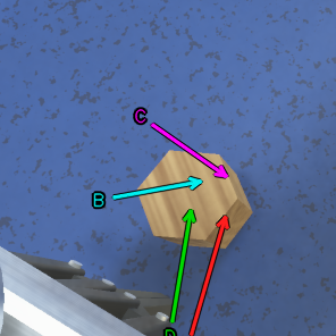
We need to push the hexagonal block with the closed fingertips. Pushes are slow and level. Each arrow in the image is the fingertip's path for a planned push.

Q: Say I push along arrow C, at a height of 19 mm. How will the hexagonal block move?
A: It slides, and turns clockwise by about 45° (seen from above).
